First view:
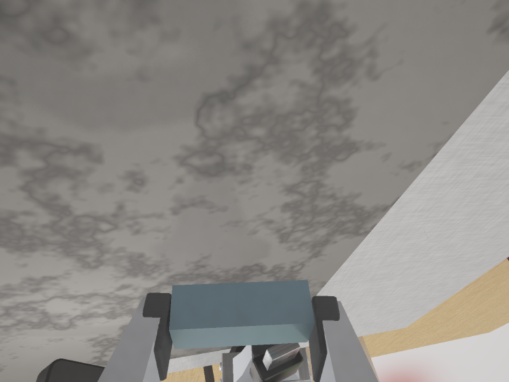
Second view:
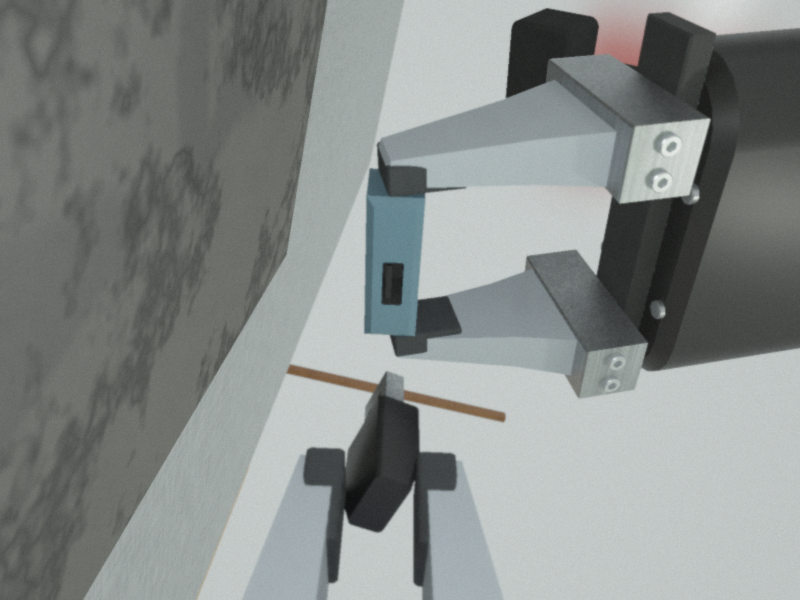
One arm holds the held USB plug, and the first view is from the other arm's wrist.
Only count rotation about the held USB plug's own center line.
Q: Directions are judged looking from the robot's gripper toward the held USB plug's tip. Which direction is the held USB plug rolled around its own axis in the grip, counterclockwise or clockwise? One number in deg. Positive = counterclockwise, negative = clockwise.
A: -22
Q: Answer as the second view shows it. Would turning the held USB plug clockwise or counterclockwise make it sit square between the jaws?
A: Counterclockwise
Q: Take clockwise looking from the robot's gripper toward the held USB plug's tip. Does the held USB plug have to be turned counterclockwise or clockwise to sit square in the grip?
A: Counterclockwise
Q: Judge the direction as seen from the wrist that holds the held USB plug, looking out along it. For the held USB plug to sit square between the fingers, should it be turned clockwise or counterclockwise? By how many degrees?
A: 22 deg counterclockwise
